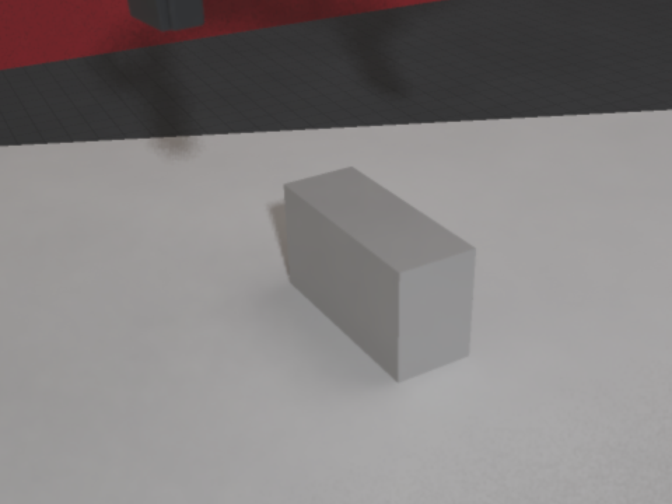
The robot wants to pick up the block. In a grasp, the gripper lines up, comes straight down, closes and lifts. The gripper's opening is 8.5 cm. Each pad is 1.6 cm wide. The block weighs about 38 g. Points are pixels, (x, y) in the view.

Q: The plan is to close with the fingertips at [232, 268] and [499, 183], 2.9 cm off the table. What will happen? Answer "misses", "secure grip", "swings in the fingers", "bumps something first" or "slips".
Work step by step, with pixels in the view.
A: Way in: clear.
The fingers overlap it by 0.3 cm from their tips.
Width at the pads: 2.1 cm
Once gripped, the pads press on it head-on.
Weight: about 38 g
Center of mass: [373, 267], 0.1 cm horizontally from the middle of where it's gripped
The pads can hold that.
Answer: secure grip
